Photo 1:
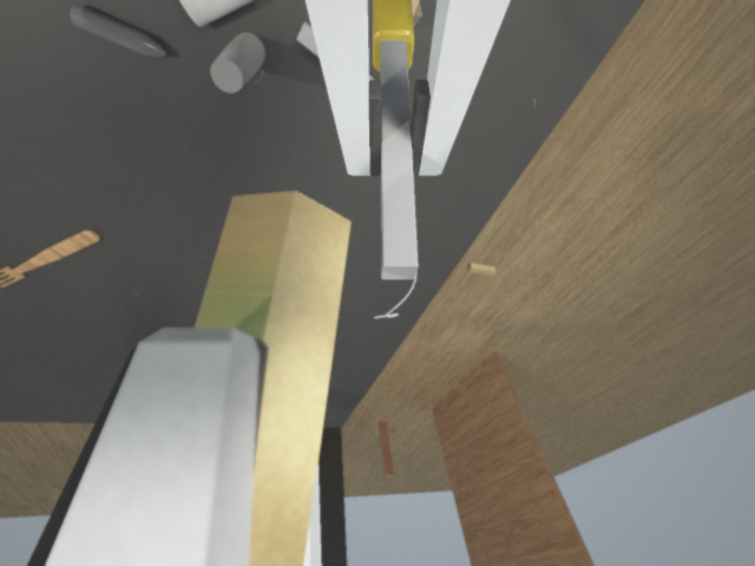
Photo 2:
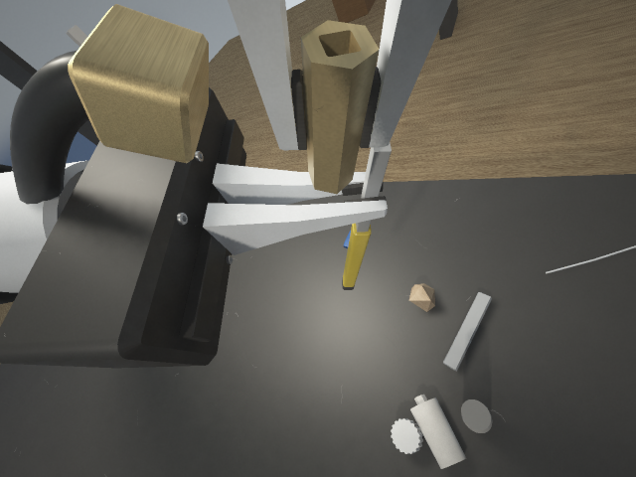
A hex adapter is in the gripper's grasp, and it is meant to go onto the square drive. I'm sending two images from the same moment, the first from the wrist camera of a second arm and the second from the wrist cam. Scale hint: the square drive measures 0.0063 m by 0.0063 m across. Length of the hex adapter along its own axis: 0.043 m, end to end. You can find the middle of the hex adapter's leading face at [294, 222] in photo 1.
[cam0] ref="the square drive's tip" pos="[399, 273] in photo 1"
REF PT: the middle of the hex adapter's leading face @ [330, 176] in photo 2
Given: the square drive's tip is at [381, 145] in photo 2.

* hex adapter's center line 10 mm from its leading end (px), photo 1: [278, 299]
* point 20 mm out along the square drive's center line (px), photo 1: [402, 388]
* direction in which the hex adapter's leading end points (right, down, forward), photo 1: [0.09, -0.94, 0.34]
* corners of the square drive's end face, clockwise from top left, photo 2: [372, 139], [389, 138], [391, 151], [374, 151]
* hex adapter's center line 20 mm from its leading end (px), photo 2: [333, 131]
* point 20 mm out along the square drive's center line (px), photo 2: [394, 93]
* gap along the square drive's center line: 0.9 mm
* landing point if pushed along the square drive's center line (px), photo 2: [330, 177]
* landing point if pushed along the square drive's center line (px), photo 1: [294, 216]
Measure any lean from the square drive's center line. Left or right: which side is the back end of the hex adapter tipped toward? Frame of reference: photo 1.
Left
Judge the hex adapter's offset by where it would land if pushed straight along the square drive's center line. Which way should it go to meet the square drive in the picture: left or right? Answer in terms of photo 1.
Right
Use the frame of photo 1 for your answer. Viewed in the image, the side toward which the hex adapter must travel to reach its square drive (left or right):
Right
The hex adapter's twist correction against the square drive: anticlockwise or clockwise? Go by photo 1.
The twist correction is clockwise.
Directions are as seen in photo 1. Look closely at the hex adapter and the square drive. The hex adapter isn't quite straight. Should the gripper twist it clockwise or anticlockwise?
clockwise
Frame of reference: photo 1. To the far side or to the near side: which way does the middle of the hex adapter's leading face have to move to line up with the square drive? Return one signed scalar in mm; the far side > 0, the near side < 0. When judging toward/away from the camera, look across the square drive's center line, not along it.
18.4
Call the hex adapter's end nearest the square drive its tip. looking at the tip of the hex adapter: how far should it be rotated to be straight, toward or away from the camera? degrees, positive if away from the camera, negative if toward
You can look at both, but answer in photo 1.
+2°
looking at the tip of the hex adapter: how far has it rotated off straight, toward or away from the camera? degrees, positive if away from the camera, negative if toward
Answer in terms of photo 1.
-2°
